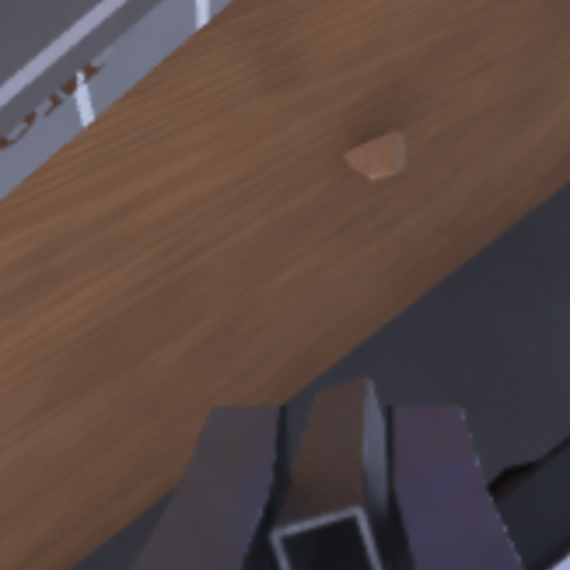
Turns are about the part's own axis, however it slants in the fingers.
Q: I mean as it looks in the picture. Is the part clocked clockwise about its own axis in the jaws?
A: No
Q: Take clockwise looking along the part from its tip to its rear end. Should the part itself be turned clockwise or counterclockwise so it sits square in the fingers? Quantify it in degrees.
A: Counterclockwise, 17°
